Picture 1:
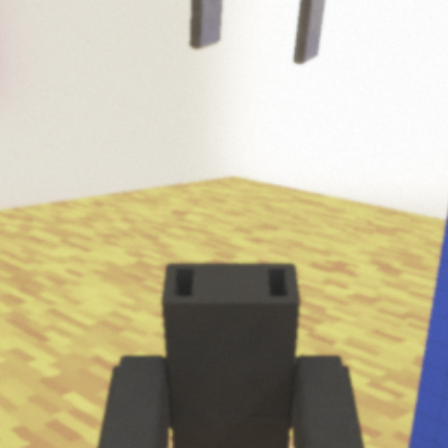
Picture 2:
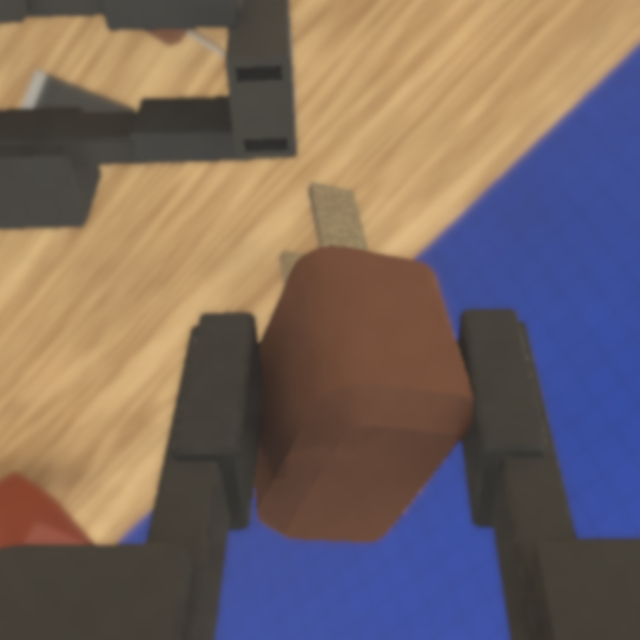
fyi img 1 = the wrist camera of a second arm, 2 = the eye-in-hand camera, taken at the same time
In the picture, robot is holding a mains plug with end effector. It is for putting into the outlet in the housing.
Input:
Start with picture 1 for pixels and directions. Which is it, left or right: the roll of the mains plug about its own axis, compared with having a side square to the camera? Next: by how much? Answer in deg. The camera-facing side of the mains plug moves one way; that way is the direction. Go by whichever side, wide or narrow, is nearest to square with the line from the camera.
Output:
Left, 19°
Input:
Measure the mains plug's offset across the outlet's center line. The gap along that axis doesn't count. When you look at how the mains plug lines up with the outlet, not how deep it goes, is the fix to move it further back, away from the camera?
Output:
No
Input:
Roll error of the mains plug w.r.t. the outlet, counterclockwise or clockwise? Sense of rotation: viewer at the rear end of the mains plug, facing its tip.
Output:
Clockwise
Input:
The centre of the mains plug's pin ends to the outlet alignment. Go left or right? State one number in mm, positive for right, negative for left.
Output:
-2.7
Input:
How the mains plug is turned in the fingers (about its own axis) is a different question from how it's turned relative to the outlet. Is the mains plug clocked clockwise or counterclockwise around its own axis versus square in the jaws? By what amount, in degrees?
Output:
Clockwise, 22°
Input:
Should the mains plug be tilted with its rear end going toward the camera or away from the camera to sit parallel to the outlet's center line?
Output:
Toward
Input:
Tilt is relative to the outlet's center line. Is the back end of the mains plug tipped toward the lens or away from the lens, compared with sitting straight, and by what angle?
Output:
Away from the lens, 5°
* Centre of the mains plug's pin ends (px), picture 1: (254, 54)
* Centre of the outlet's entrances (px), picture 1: (230, 282)
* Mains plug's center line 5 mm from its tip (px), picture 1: (258, 6)
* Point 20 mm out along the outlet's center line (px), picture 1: (230, 135)
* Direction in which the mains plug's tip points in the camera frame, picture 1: [-0.08, 0.82, 0.57]
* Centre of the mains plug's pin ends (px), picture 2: (314, 223)
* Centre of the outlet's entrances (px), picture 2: (262, 110)
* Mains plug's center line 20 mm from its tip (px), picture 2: (335, 326)
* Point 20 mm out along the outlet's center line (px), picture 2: (261, 181)
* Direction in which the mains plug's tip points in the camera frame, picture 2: [-0.16, -0.75, 0.64]
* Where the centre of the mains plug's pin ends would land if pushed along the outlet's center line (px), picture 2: (308, 123)
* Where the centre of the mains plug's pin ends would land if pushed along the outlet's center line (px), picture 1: (250, 255)
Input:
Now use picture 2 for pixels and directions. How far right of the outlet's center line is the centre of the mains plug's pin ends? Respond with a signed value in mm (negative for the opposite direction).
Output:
+7.4
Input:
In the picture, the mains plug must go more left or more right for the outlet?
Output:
More left
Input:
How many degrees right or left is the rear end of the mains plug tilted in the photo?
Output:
5° right.
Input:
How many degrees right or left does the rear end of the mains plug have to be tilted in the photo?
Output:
5° left.
